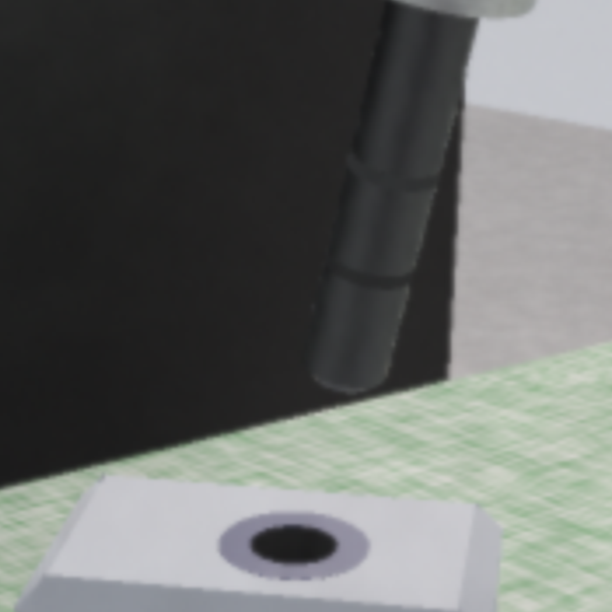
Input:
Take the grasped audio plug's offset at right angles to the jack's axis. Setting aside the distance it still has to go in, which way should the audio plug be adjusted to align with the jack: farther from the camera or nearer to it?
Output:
Nearer

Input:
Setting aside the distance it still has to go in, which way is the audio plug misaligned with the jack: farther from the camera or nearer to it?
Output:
Farther

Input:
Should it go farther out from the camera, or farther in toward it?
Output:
Farther in toward the camera, 2.9 mm.

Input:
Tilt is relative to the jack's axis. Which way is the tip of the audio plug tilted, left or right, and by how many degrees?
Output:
Left, 11 degrees

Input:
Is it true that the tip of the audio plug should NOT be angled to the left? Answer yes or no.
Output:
yes

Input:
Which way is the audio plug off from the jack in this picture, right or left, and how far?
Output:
Right, 3.3 mm

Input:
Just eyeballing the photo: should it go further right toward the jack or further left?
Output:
It should go further left.

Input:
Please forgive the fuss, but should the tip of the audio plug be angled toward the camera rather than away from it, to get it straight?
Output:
Yes

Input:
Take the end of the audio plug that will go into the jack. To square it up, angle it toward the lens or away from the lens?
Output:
Toward the lens

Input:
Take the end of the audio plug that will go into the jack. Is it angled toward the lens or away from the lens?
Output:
Away from the lens
